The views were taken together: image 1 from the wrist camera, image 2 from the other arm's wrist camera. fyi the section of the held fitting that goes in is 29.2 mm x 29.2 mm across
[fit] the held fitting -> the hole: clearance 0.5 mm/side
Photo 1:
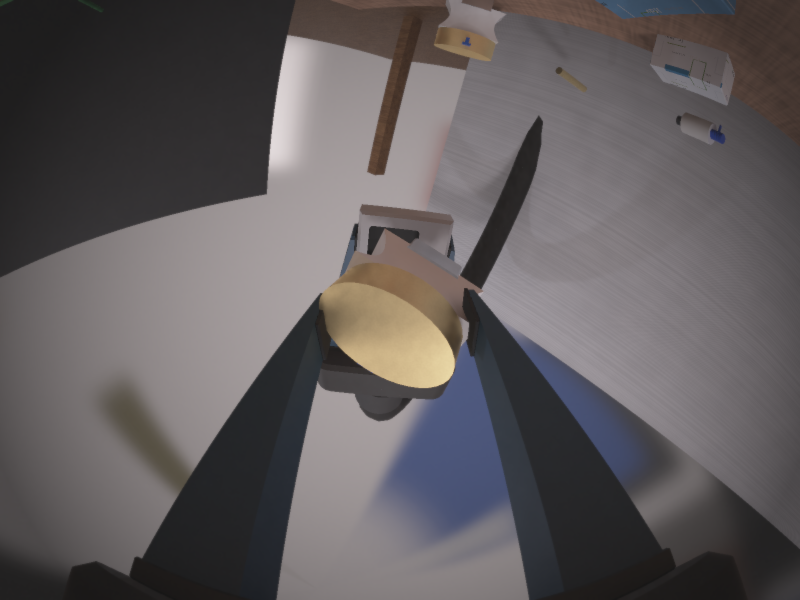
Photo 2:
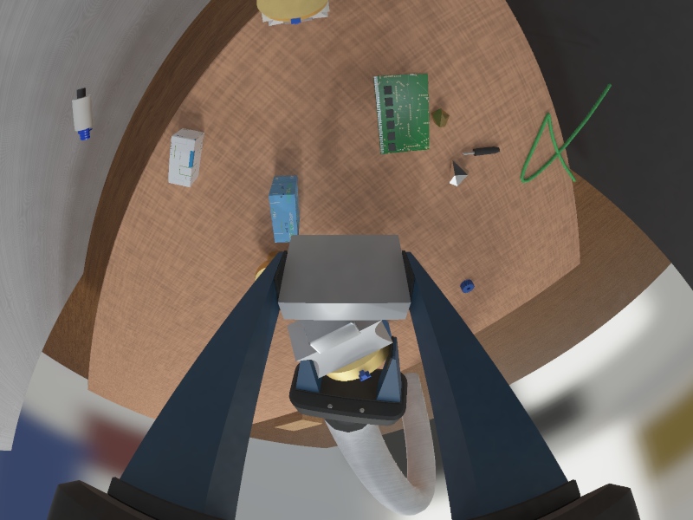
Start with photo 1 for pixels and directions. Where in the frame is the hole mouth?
(391, 251)
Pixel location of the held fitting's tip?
(426, 272)
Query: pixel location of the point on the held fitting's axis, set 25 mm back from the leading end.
(413, 292)
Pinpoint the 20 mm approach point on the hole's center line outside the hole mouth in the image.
(391, 265)
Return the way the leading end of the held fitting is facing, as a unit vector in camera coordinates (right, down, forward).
[0.32, -0.46, 0.83]
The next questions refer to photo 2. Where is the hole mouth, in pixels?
(357, 289)
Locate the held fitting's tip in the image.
(323, 314)
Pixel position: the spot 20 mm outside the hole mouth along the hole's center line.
(356, 310)
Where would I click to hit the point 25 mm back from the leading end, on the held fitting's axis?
(338, 332)
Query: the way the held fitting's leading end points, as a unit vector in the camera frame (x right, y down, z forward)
[-0.33, -0.64, -0.69]
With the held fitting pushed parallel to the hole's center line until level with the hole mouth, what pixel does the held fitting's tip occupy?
(320, 287)
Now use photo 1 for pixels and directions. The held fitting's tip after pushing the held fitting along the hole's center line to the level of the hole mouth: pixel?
(422, 252)
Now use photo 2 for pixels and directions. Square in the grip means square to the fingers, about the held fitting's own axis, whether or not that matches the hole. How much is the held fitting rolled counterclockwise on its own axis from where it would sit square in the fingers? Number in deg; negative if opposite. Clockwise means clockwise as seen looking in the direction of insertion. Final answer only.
-28
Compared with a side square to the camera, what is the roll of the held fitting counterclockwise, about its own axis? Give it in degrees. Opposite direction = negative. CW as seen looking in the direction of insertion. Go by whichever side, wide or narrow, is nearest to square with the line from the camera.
15
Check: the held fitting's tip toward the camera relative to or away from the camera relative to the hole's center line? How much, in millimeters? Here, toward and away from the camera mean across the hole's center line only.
Away, 2.2 mm
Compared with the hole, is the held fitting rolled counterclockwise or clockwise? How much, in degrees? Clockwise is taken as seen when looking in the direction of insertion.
Clockwise, 20°
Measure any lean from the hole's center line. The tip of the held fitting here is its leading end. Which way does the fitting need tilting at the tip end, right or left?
Right
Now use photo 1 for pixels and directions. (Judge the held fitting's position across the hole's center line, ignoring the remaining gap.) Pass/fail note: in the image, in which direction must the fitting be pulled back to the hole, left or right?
Left
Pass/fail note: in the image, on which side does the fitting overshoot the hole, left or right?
Right
